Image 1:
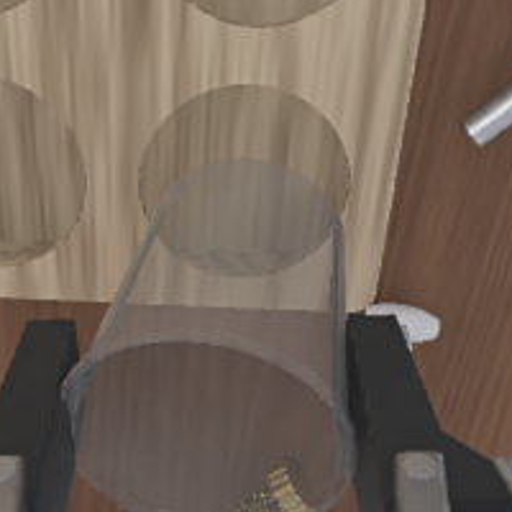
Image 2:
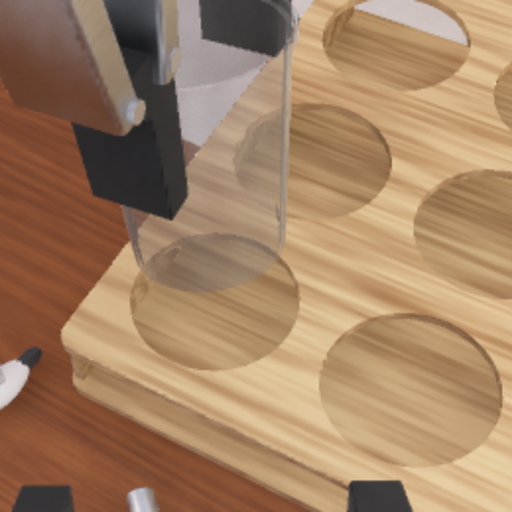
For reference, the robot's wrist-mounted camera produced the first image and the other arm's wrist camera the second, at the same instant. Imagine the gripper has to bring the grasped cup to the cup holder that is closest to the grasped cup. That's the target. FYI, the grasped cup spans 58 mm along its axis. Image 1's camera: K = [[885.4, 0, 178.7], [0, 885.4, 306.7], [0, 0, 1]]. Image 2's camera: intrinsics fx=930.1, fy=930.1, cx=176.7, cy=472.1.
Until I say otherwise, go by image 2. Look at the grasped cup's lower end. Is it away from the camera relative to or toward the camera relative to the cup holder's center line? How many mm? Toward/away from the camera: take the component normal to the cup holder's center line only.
away, 0.4 mm

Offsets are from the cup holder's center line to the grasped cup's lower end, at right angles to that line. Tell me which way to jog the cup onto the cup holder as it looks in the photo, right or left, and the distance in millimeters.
Right, 1.1 millimeters

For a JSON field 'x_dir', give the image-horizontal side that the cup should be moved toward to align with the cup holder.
right

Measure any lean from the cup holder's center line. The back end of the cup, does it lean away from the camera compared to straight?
Yes

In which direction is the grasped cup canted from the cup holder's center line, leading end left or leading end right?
right

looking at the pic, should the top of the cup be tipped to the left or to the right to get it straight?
right
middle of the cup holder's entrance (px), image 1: (243, 187)
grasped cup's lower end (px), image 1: (247, 240)
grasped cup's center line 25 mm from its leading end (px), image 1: (230, 316)
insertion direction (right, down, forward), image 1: [0.04, -0.53, 0.85]
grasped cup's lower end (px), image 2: (209, 241)
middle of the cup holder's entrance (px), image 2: (214, 299)
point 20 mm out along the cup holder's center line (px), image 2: (213, 255)
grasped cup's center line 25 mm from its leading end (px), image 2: (199, 161)
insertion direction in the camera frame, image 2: [0.05, 0.44, 0.89]
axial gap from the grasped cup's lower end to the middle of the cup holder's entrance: 25.4 mm
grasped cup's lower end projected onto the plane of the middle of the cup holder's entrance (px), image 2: (210, 298)
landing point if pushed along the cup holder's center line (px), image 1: (244, 191)
